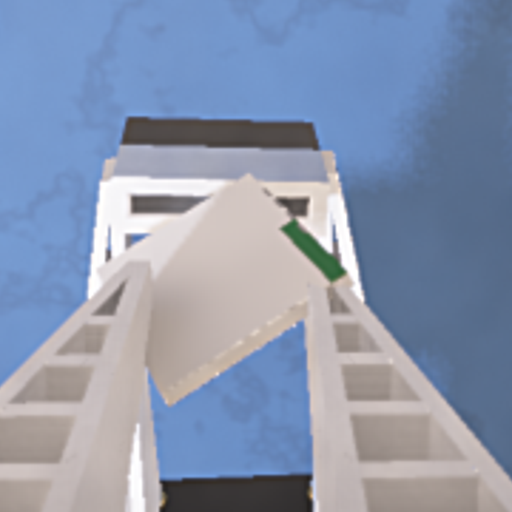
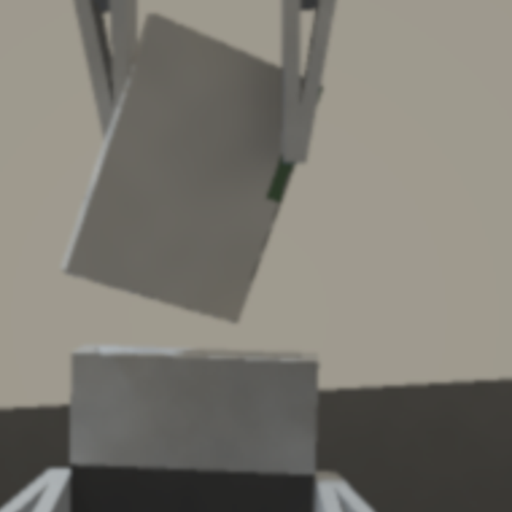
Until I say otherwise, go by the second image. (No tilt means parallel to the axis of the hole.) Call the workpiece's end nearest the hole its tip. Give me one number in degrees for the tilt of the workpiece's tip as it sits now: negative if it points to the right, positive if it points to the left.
+18.1°
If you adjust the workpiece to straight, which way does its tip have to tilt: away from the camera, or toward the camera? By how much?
Toward the camera, 2.1 degrees
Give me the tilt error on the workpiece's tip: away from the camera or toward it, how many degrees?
Away from the camera, 2.1°
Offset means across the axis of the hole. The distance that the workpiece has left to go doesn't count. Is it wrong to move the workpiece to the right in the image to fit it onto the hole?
No
